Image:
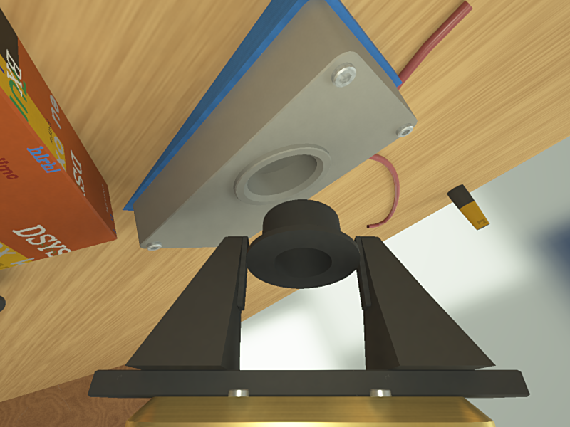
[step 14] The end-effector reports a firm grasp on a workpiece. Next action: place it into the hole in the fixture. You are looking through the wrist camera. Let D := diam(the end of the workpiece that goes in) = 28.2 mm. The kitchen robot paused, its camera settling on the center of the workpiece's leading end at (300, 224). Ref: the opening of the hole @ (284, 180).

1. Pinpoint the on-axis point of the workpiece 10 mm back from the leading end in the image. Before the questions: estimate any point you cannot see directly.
(301, 247)
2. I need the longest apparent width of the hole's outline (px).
74
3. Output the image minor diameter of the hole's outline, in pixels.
33
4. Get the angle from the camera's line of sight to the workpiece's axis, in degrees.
52
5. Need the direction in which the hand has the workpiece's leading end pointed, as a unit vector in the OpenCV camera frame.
[0.00, -0.77, 0.64]
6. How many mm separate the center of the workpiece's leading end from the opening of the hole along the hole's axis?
19.5 mm
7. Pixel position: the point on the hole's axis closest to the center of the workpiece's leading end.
(301, 224)
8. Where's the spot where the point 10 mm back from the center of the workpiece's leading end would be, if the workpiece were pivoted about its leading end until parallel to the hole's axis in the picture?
(310, 249)
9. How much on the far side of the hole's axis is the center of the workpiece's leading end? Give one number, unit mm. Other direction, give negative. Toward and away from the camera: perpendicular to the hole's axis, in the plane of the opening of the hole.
0.1
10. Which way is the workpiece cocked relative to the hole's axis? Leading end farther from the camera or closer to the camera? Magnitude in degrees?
22° farther
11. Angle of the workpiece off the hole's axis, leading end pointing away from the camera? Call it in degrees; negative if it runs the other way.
22
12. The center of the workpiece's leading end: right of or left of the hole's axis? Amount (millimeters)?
0.3 mm left
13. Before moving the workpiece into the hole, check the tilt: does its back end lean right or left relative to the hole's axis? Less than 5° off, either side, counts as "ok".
left
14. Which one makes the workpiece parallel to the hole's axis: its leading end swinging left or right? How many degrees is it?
15° left
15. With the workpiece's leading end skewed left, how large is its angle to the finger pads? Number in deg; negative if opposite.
0
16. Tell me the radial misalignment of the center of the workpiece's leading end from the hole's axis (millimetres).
0.3
